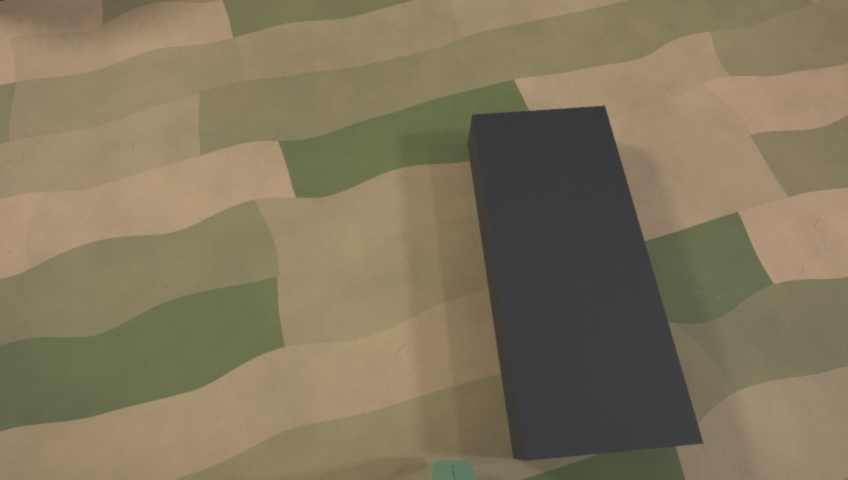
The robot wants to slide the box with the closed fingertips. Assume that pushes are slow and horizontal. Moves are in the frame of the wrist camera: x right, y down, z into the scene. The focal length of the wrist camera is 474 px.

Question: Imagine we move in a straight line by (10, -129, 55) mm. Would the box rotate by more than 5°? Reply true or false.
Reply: false
